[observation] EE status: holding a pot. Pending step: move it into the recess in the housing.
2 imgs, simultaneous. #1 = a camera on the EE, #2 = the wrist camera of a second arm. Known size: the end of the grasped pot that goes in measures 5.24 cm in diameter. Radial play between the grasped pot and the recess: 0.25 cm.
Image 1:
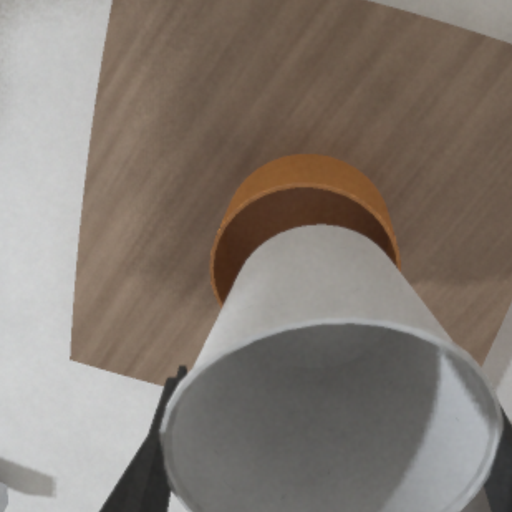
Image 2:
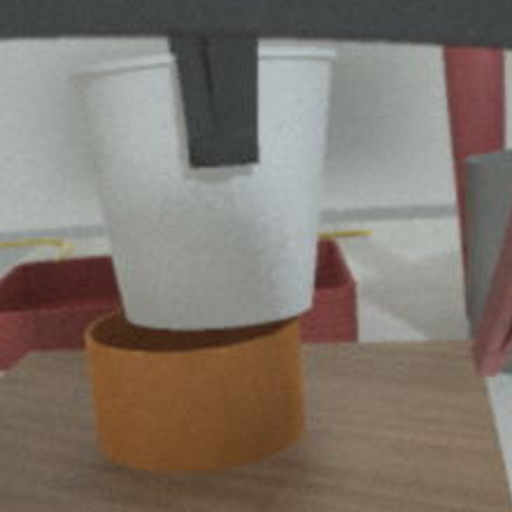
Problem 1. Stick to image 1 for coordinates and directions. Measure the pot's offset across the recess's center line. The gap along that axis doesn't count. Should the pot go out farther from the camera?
No
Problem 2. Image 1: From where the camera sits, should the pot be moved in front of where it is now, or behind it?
in front
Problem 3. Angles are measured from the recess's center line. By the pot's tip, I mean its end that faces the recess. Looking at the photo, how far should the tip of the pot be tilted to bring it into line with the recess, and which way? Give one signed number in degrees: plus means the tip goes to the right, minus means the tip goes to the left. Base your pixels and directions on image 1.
4°
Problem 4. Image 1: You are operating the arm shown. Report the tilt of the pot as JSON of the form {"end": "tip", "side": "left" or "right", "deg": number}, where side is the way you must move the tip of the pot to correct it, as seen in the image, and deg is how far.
{"end": "tip", "side": "right", "deg": 4}
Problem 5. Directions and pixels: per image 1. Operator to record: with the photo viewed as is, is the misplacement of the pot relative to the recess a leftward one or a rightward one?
Rightward
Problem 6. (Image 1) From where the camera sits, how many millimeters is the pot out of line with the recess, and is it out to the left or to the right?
4.3 mm, to the right
